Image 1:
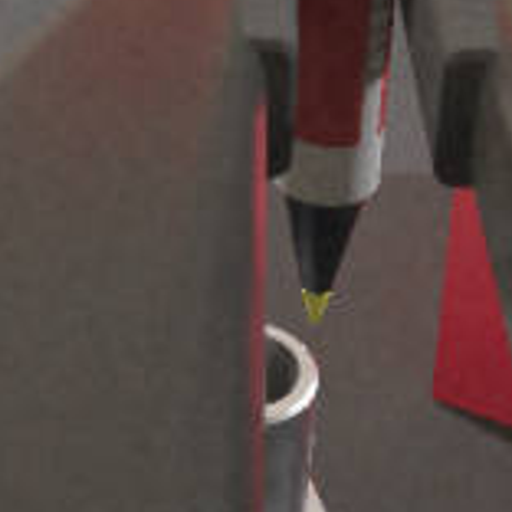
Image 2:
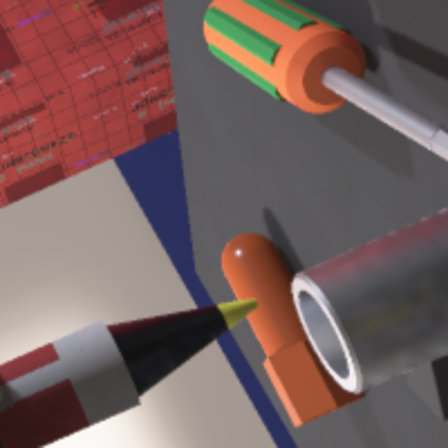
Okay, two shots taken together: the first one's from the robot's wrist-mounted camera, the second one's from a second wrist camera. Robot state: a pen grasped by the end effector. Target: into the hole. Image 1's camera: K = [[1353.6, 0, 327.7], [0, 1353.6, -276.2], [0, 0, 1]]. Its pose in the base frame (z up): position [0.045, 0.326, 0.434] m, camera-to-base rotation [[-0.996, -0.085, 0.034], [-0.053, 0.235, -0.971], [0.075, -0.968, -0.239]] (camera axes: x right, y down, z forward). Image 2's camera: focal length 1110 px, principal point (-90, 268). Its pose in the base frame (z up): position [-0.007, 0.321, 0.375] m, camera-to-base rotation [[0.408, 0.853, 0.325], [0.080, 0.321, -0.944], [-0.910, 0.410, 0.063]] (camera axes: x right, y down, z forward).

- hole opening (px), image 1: (245, 368)
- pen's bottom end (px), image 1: (313, 320)
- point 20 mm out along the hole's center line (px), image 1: (259, 172)
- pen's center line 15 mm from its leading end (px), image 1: (325, 172)
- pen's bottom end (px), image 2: (256, 302)
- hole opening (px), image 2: (323, 334)
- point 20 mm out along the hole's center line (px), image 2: (139, 414)
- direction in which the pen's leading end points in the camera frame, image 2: [0.91, -0.41, -0.06]
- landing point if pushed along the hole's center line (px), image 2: (302, 282)
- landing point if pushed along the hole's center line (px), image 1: (309, 366)
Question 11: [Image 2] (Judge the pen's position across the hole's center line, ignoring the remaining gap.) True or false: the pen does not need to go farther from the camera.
False
